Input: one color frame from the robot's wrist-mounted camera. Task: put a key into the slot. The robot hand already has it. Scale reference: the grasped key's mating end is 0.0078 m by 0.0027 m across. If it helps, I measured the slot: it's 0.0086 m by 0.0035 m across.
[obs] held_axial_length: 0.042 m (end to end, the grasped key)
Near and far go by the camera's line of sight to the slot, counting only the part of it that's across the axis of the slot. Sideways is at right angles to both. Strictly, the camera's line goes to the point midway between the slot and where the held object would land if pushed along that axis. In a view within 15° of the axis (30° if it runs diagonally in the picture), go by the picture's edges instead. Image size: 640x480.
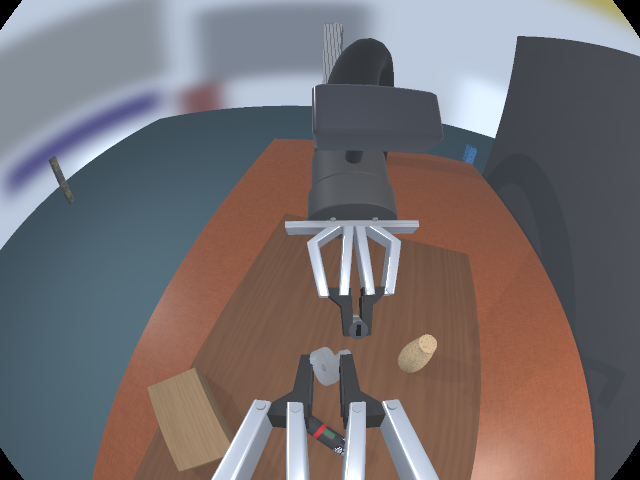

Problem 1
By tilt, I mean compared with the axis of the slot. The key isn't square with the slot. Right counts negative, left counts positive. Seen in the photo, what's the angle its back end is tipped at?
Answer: 23°

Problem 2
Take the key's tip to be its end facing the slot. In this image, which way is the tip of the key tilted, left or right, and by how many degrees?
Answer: Right, 23 degrees

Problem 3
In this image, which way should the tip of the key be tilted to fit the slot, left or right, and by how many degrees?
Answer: Left, 23 degrees

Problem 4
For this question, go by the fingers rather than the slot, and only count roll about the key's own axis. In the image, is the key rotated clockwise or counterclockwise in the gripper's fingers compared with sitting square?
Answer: counterclockwise

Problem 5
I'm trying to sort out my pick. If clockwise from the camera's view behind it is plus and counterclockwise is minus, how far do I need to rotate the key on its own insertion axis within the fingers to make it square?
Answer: 28°

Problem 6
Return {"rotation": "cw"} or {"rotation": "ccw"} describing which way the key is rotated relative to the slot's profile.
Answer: {"rotation": "ccw"}

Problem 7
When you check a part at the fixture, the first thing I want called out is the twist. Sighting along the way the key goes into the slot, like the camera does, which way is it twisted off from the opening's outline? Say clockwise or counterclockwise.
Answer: counterclockwise

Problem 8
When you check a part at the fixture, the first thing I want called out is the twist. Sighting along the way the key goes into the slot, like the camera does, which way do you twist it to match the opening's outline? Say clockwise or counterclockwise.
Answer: clockwise

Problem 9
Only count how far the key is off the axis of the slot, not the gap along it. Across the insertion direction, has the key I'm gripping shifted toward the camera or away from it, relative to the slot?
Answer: It has shifted away from the camera.

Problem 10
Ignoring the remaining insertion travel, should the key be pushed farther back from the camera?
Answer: No.

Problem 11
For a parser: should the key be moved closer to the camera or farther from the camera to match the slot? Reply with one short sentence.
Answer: It should be moved closer to the camera.

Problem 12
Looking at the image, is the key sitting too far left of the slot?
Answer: Yes

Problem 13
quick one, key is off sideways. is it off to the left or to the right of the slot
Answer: to the left

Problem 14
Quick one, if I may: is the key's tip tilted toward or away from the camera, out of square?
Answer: Away

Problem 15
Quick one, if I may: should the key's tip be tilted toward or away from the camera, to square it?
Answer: Toward

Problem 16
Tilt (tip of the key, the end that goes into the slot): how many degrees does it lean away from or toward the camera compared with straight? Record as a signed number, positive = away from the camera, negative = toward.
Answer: 15°
